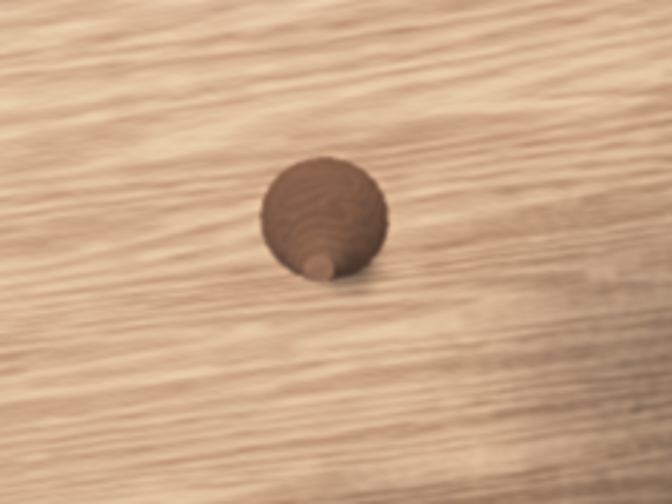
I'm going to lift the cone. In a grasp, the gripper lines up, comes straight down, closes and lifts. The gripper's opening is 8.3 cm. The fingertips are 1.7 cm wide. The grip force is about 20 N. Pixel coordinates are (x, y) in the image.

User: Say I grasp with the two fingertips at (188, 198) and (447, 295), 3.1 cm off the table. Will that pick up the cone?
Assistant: Yes.
